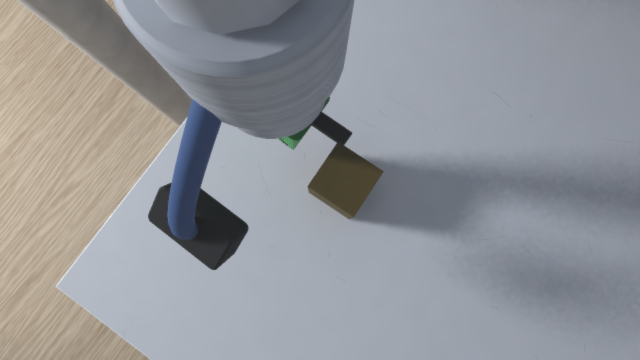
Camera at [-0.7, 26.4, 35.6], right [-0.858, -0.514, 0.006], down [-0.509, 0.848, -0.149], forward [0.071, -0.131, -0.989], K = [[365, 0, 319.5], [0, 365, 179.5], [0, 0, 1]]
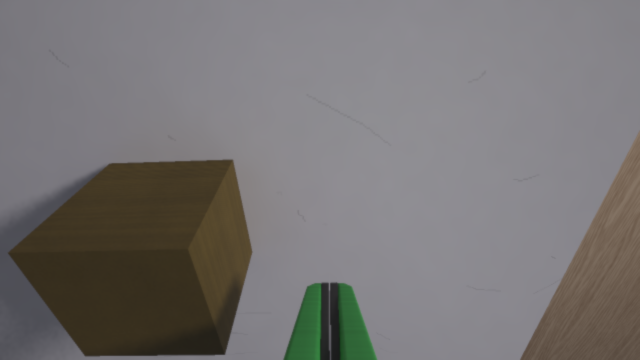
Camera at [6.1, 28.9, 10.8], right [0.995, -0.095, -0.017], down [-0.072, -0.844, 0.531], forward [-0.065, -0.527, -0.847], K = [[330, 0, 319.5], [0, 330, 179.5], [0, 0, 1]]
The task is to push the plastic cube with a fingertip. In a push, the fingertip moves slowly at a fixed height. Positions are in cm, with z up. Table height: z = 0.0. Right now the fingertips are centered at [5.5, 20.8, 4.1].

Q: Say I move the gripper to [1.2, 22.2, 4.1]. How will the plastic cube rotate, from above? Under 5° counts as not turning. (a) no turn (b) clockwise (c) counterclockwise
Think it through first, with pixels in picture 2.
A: The push goes from [329, 289] to [177, 264].
In picture 2, it goes mostly left.
The center of mass is at [163, 252]. Projected to the push's height, it's at [140, 292].
The push's line passes above the center of mass.
Pushing left, above the center of mass, turns it counterclockwise.
Answer: c

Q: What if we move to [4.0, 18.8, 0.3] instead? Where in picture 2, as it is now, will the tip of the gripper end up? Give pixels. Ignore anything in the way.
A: [297, 252]

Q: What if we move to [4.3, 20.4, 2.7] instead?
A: [295, 266]

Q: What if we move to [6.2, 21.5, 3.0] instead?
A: [350, 245]

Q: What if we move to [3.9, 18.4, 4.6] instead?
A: [286, 352]

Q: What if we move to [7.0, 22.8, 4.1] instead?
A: [380, 235]

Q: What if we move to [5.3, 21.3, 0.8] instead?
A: [321, 210]

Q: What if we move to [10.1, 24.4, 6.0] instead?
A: [560, 232]
